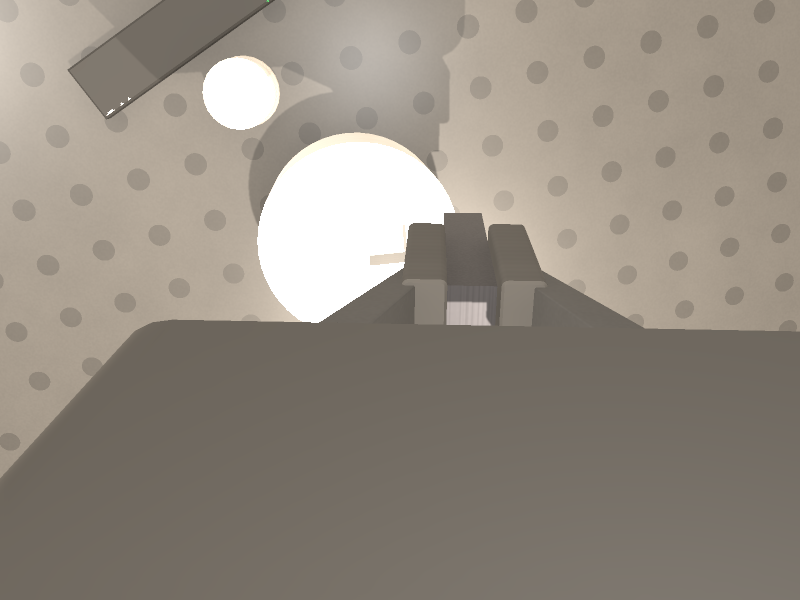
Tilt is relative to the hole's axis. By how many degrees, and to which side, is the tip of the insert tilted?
8° to the right

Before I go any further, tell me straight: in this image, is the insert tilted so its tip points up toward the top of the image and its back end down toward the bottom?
Yes

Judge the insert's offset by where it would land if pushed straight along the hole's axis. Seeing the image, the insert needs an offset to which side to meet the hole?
The left

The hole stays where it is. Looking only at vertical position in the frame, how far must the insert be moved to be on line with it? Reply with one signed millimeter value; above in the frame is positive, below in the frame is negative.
-8 mm

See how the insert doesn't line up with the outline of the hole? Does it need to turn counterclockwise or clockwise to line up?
counterclockwise
